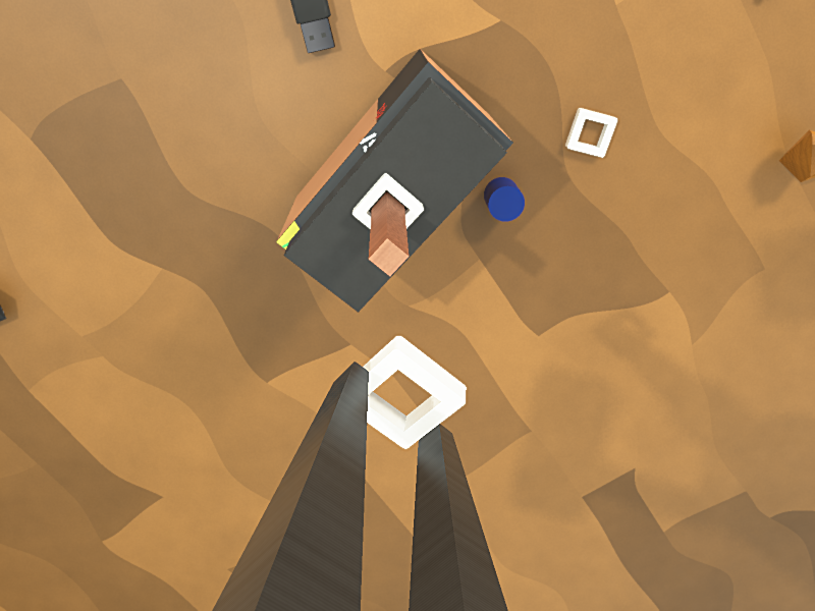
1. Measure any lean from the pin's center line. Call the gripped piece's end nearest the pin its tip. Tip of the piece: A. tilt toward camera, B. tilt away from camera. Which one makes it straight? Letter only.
B
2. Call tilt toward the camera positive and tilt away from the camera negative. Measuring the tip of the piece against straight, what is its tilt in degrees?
+7.6°
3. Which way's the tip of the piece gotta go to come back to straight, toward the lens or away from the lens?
Away
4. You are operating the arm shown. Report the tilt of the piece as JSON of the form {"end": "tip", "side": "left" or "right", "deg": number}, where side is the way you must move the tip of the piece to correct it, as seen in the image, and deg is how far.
{"end": "tip", "side": "left", "deg": 7.6}
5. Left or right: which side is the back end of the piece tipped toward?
Left
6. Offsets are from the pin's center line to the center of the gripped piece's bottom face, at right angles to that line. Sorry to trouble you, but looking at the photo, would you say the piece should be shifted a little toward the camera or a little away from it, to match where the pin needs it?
toward
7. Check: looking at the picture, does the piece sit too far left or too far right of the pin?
Too far right
